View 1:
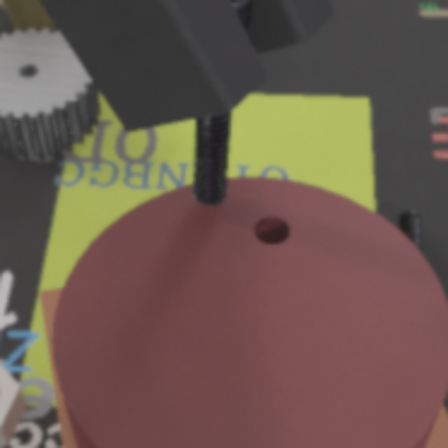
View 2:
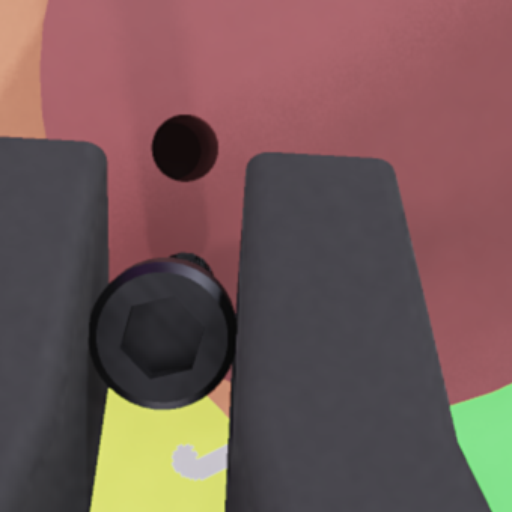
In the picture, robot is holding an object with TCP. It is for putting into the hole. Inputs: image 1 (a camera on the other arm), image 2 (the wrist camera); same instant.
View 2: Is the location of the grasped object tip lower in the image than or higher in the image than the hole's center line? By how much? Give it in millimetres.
Lower, 12.4 mm

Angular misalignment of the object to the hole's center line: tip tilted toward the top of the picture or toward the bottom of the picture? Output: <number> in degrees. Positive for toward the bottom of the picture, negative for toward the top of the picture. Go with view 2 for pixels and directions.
0

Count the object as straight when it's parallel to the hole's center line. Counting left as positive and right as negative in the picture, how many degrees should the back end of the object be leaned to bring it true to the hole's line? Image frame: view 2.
-5°

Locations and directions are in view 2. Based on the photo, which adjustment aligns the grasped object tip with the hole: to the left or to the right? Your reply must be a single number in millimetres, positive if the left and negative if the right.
-0.2

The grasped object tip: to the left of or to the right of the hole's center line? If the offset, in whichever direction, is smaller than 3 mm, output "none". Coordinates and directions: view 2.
none
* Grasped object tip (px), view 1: x=209, y=195
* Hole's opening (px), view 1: x=272, y=230
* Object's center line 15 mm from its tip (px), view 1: x=213, y=127
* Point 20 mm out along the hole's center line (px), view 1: x=277, y=147
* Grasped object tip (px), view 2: x=183, y=284
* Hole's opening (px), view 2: x=185, y=148
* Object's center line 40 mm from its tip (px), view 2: x=162, y=337
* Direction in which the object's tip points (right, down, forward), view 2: [0.02, -0.12, 0.99]
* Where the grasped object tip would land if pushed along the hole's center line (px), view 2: x=182, y=282
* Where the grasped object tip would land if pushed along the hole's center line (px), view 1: x=209, y=202
